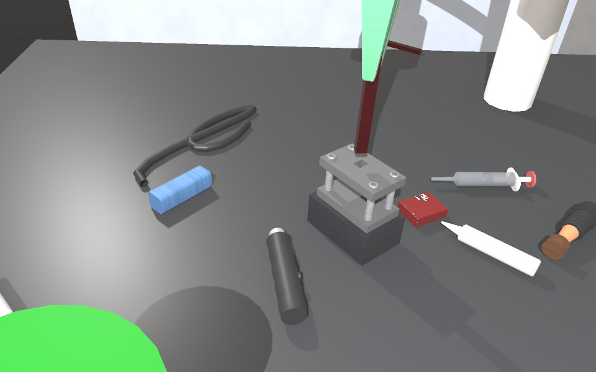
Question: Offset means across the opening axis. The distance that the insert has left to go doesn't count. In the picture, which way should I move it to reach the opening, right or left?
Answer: right

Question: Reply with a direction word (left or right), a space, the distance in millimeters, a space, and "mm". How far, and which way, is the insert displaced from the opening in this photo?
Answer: left 1.7 mm

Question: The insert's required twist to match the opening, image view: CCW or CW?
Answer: CCW

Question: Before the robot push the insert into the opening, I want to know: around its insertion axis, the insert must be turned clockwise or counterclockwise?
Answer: Counterclockwise

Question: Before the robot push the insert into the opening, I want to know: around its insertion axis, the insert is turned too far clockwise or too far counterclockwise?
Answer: Too far clockwise

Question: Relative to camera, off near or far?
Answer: Near

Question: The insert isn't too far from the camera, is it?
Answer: No, it isn't.
